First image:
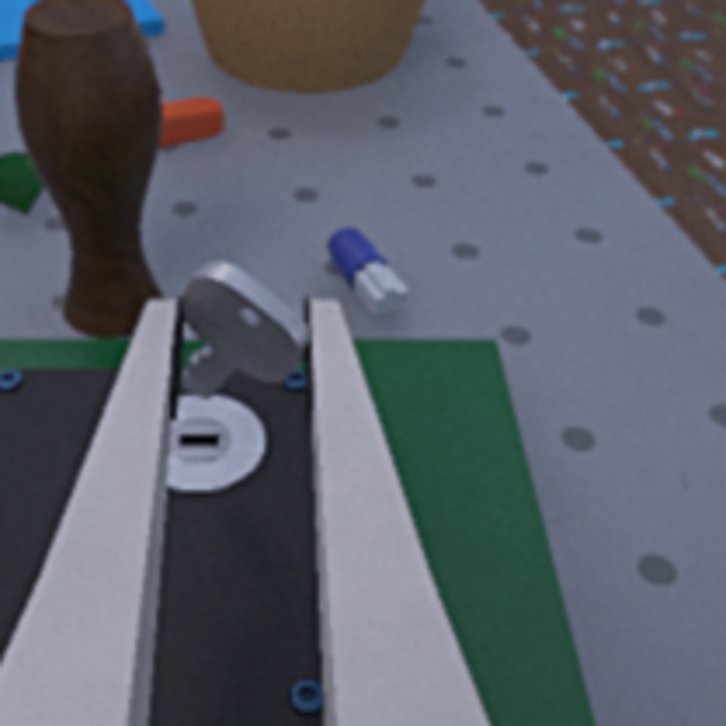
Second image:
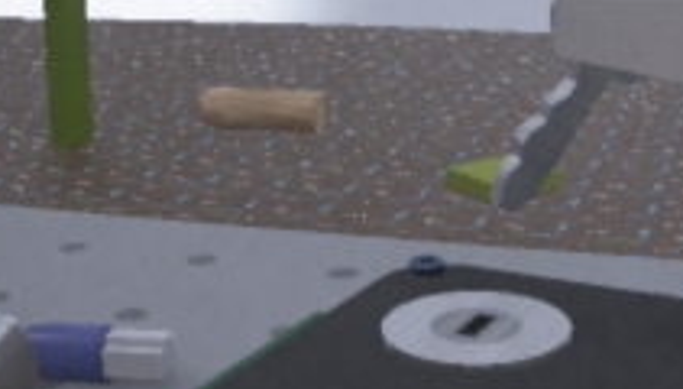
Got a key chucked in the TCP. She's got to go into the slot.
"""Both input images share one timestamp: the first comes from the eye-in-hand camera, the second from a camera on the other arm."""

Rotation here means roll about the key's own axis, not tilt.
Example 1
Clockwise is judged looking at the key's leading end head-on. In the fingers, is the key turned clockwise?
no

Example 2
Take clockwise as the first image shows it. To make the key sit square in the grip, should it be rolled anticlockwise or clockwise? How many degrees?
anticlockwise, 34°
